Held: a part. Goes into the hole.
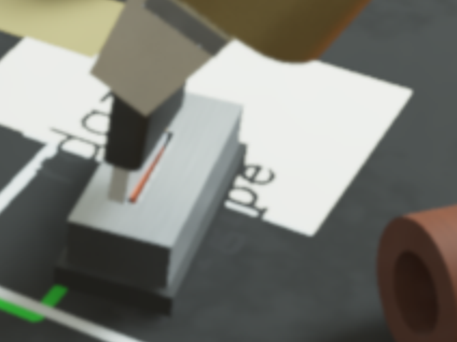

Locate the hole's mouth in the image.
(146, 165)
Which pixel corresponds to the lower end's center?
(137, 169)
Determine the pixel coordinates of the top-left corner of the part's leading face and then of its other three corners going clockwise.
(149, 136), (166, 141), (124, 205), (106, 200)
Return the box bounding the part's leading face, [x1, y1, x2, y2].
[106, 136, 166, 205]
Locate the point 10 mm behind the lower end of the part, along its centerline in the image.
(142, 136)
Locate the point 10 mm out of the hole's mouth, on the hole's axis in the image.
(149, 134)
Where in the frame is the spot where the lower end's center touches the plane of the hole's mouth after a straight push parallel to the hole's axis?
(134, 201)
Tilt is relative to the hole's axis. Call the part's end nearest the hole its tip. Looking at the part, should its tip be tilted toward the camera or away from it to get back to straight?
away
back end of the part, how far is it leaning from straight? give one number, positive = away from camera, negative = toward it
+4°
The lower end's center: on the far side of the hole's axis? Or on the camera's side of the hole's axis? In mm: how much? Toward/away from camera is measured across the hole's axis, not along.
camera's side, 15.6 mm
